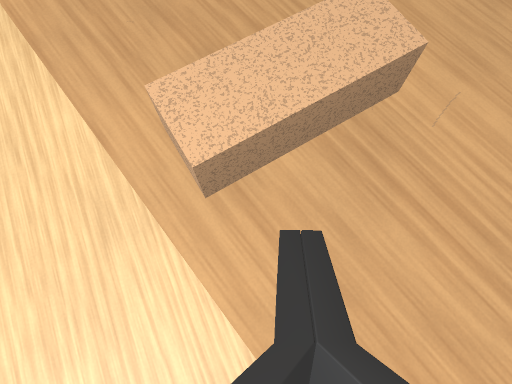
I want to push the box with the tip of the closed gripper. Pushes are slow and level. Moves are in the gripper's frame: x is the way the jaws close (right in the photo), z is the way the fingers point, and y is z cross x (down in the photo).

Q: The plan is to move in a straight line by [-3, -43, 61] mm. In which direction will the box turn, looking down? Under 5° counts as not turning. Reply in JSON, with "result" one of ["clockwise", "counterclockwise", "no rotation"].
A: {"result": "clockwise"}

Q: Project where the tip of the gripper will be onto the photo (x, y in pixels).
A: [281, 27]
